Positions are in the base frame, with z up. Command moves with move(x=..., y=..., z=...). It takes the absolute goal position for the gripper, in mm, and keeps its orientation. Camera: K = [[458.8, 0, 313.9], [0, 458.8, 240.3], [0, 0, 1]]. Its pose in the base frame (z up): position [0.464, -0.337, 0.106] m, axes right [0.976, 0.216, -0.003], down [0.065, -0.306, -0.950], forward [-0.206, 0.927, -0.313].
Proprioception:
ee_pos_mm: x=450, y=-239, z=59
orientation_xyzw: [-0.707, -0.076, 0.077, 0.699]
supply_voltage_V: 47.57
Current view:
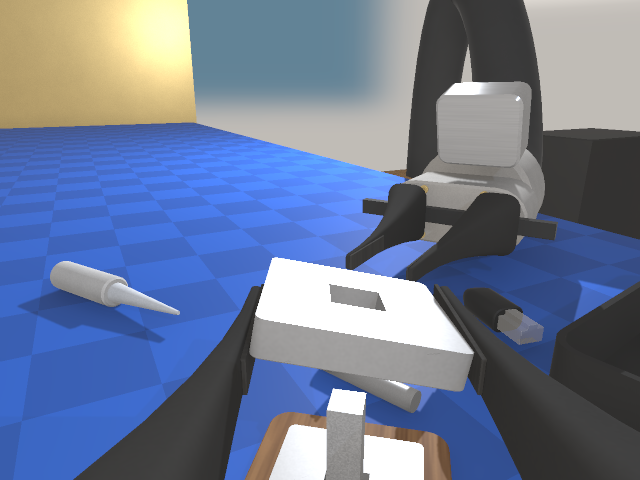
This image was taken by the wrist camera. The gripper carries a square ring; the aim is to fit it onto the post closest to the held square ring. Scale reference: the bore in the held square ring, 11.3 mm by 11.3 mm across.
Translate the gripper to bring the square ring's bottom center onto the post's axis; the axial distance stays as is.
move(x=450, y=-237, z=59)

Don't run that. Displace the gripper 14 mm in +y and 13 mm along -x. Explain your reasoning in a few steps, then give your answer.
Now at x=450, y=-239, z=59
Move by x=-13, y=14, z=0
x: 450 - 13 = 437
y: -239 + 14 = -225
z: 59 + 0 = 59
=> move(x=437, y=-225, z=59)
